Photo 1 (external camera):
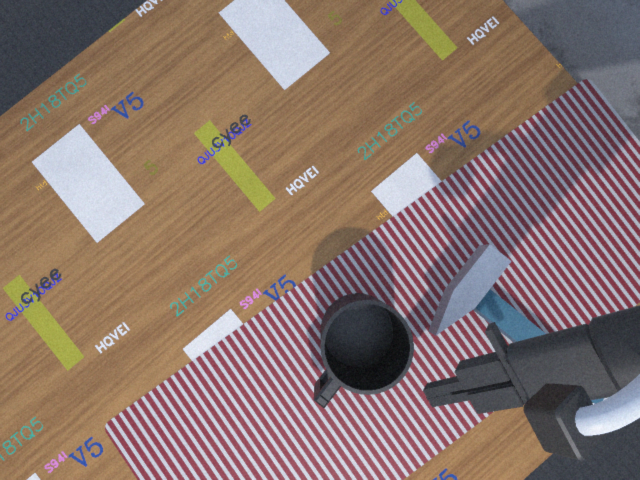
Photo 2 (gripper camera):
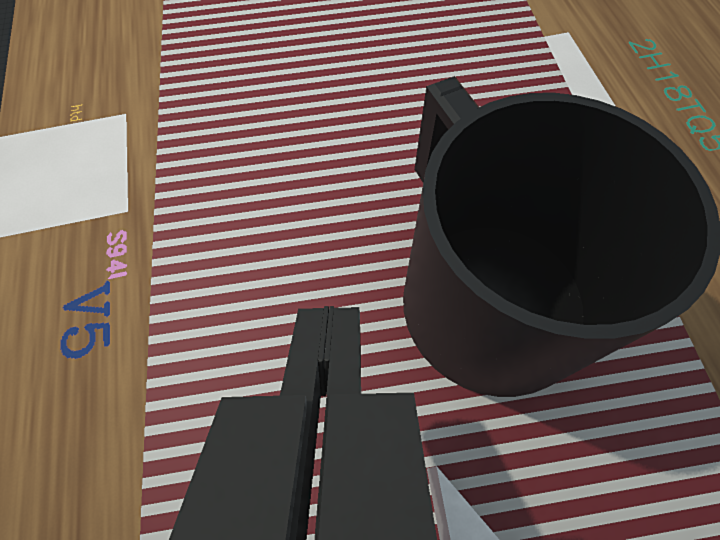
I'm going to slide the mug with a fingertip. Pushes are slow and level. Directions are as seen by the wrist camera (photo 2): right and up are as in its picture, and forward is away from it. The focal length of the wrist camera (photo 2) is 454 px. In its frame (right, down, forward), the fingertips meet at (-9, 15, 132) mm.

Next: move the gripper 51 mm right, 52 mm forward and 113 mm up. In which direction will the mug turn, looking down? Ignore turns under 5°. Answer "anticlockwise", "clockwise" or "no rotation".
clockwise

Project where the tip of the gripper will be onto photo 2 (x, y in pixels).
(464, 28)

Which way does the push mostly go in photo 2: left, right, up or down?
up

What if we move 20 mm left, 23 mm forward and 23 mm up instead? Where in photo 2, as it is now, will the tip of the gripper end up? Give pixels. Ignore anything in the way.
(277, 247)
